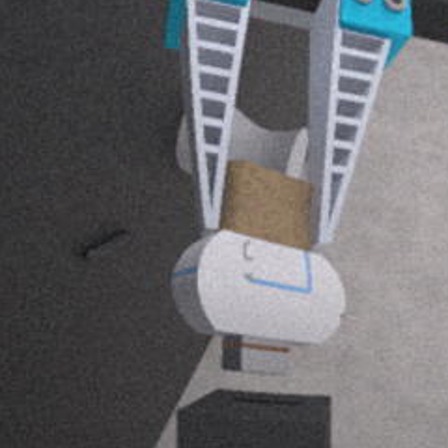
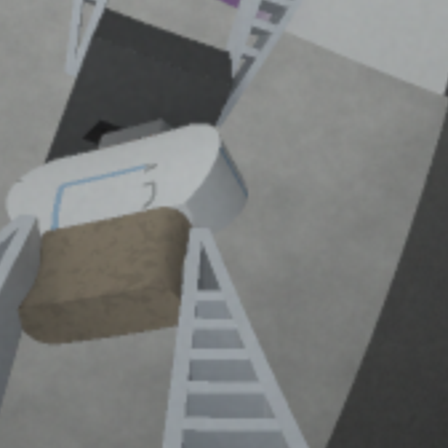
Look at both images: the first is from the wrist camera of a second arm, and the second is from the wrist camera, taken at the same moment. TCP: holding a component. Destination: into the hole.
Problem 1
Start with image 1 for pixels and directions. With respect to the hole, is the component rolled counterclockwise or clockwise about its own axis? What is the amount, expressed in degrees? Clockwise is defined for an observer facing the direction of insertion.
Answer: 43° counterclockwise

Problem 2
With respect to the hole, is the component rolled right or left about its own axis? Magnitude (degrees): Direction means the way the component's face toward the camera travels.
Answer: 43° right

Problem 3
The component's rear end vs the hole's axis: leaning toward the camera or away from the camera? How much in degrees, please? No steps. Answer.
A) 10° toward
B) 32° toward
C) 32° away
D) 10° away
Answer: D

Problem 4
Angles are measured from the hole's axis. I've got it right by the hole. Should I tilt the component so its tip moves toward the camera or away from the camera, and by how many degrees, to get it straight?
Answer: Tip away from the camera, 10°

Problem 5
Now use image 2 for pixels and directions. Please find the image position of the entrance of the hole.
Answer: x=126, y=142

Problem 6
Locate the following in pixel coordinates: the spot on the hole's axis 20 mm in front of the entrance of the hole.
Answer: x=112, y=200

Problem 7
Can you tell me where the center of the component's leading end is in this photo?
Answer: x=138, y=136

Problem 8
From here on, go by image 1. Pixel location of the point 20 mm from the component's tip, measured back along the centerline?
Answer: x=263, y=270

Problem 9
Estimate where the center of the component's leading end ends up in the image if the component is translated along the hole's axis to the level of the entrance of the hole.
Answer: x=258, y=405

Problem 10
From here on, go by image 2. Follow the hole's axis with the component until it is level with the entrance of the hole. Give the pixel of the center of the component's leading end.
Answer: x=141, y=120

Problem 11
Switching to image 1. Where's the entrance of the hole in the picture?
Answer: x=267, y=402

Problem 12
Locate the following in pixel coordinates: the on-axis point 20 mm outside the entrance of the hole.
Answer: x=270, y=301

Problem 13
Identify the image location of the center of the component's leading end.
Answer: x=259, y=373

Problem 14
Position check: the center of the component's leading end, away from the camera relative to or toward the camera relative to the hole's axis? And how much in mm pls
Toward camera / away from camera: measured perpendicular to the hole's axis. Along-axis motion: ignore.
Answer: 4.8 mm toward

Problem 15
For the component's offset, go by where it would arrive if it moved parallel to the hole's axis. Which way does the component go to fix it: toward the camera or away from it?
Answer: Away from the camera, 4.8 mm.

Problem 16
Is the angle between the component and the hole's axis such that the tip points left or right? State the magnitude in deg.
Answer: 0°
